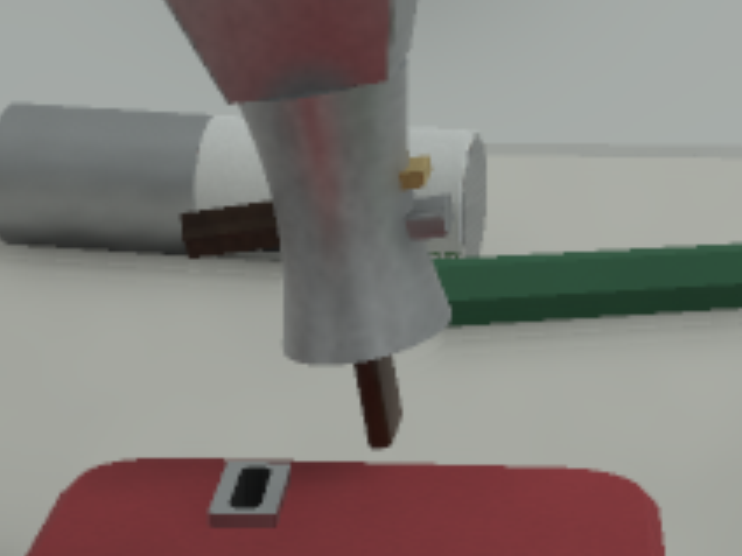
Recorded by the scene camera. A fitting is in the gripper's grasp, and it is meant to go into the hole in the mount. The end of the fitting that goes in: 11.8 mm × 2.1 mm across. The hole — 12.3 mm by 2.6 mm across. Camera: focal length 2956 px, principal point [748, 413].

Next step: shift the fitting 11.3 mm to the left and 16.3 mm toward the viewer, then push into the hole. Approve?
Not yet. Swing the fitting's top 11 degrees to the right, pivoting on its tip. Roll it 3 degrees anticlockwise, as seen from its top. Then make that move, and push it straight in.
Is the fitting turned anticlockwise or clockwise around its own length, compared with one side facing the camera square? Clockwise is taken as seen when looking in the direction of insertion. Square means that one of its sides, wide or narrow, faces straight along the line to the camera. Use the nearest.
clockwise
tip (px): [386, 431]
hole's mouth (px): [250, 487]
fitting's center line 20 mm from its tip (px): [346, 209]
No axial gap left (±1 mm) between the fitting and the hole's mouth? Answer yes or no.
yes
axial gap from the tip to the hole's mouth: 0.4 mm
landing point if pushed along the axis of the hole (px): [386, 435]
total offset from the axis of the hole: 19.8 mm
